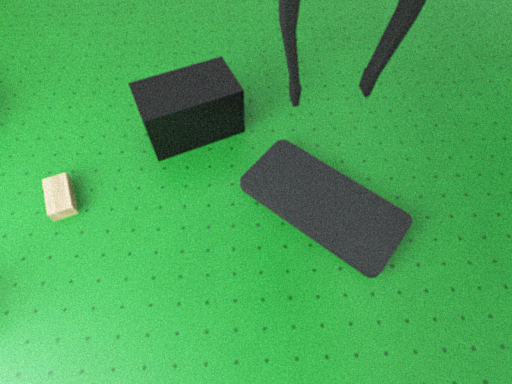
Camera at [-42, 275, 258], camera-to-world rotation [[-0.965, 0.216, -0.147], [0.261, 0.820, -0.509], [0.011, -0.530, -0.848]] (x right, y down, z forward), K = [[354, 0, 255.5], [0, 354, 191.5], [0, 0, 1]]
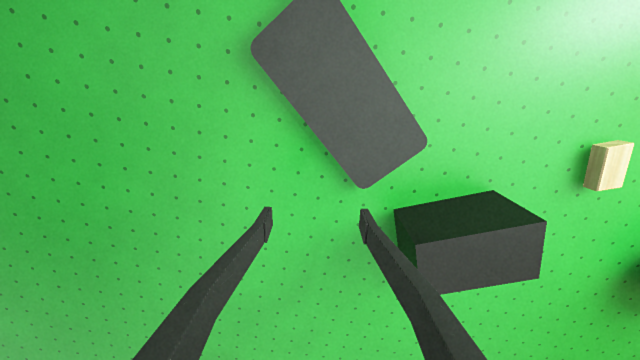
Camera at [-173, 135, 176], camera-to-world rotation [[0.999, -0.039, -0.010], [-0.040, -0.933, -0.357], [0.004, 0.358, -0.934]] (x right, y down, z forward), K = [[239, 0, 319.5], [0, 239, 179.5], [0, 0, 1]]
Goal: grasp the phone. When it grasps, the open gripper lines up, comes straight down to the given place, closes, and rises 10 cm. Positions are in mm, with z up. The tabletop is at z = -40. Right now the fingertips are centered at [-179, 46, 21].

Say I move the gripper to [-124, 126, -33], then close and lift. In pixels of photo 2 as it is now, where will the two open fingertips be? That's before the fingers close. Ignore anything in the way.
[340, 96] and [417, 98]

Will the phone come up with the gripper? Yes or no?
No

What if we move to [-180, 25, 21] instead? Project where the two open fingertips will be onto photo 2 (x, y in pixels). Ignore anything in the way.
[274, 240] and [357, 241]

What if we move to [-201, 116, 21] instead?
[226, 120] and [327, 123]

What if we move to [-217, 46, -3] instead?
[232, 203] and [309, 204]

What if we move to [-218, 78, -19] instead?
[231, 161] and [307, 162]
